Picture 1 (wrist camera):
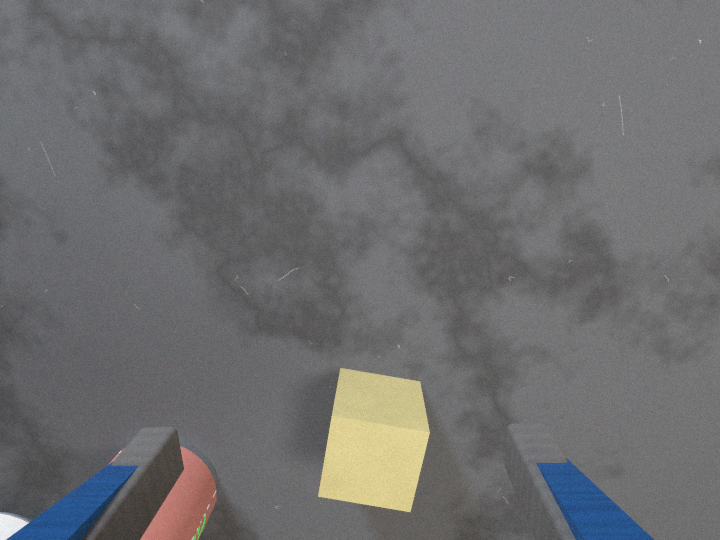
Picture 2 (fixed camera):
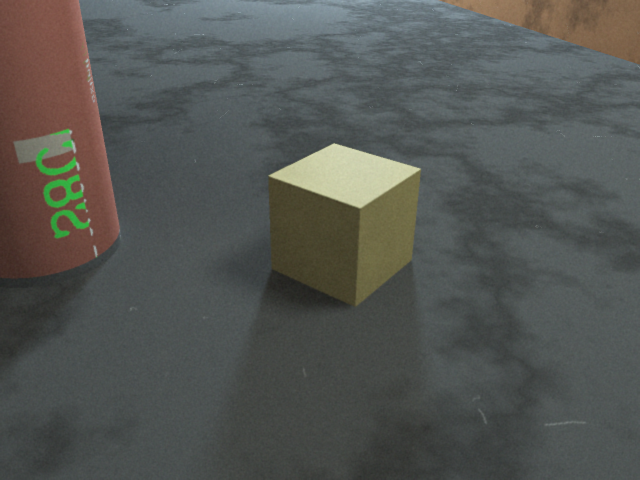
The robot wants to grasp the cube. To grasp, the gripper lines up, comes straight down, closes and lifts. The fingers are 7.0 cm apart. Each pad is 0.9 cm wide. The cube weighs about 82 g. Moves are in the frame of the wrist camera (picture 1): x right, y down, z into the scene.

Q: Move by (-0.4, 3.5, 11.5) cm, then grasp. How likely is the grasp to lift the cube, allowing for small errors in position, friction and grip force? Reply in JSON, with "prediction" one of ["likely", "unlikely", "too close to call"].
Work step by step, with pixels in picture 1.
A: Open fingertips: (273, 420) and (415, 418)
Their height above the table: 3.1 cm
Way in: a finger hits the cube at (421, 446).
Answer: {"prediction": "unlikely"}
